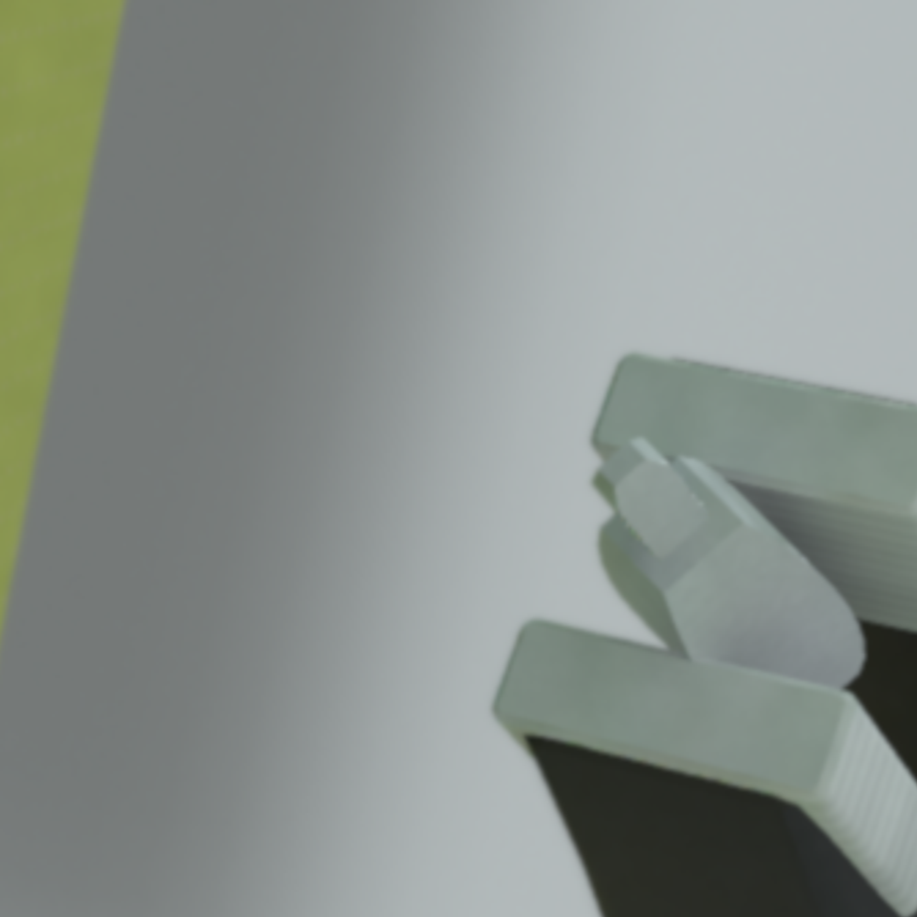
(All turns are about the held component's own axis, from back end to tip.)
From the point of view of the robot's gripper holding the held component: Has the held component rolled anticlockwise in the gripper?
yes
